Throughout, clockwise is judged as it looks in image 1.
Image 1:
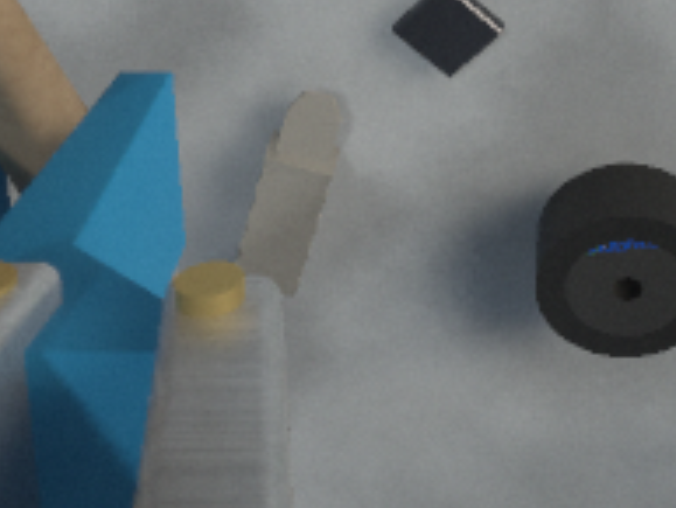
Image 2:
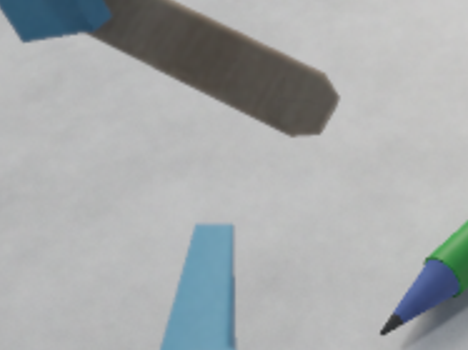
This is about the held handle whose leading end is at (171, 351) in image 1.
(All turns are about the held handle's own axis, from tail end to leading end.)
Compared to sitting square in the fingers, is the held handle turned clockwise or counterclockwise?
clockwise
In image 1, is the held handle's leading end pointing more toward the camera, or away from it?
away
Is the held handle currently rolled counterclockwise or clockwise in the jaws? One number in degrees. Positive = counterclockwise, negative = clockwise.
-26.9
